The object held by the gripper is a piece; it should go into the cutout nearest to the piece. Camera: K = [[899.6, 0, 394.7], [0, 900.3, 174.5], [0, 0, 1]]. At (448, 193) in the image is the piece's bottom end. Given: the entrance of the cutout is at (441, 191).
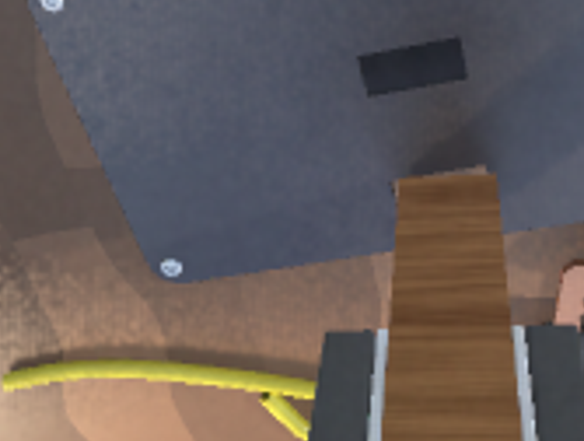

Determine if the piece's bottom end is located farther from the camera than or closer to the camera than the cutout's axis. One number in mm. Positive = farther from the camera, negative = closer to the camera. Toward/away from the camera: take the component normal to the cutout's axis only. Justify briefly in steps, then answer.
Tip at (448, 193), cutout at (441, 191)
Gap along the axis ≈ 1.1 mm
Pushed straight in, it lands at (448, 190)
Its miss has a component of 1.0 px closer to the camera
Scale that way ≈ 4.2 px/mm
Offset = 1.0 / 4.2 = 0.2 mm
Final answer: -0.2

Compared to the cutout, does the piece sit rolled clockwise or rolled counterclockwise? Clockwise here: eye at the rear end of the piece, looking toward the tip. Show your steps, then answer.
Across its tip, its midline runs from (401, 195) to (497, 191)
Matched to the cutout, that would run from (402, 201) to (496, 185)
So it's rolled about 8° clockwise
Final answer: Clockwise

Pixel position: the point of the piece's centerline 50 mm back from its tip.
(451, 376)

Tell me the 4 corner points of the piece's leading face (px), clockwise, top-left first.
(399, 177), (496, 173), (497, 209), (402, 212)

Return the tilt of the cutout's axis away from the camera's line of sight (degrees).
33°

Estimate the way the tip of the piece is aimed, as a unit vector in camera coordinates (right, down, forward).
[0.04, -0.53, 0.84]

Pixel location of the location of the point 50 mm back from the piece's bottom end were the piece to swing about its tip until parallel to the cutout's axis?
(451, 376)

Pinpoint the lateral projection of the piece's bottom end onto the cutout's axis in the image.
(441, 194)
